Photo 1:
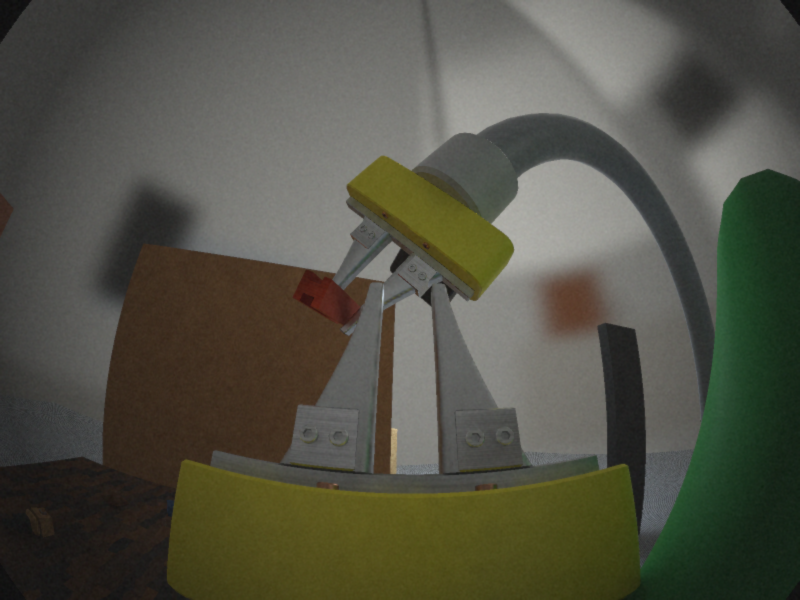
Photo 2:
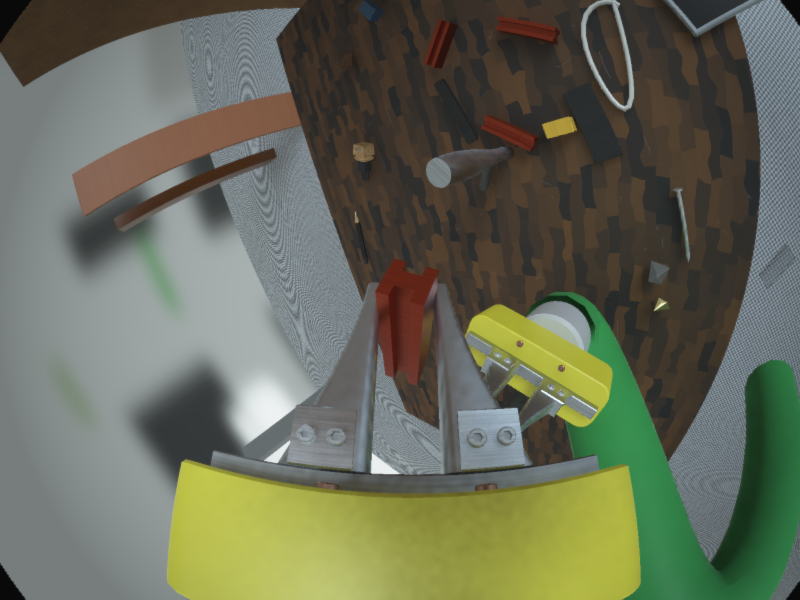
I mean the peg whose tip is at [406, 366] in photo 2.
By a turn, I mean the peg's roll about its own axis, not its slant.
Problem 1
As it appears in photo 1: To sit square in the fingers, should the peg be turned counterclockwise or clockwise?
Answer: Clockwise
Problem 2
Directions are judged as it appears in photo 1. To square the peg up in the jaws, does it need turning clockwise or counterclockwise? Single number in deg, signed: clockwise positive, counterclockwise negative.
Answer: 20
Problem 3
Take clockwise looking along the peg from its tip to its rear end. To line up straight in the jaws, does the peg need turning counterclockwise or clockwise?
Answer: Clockwise
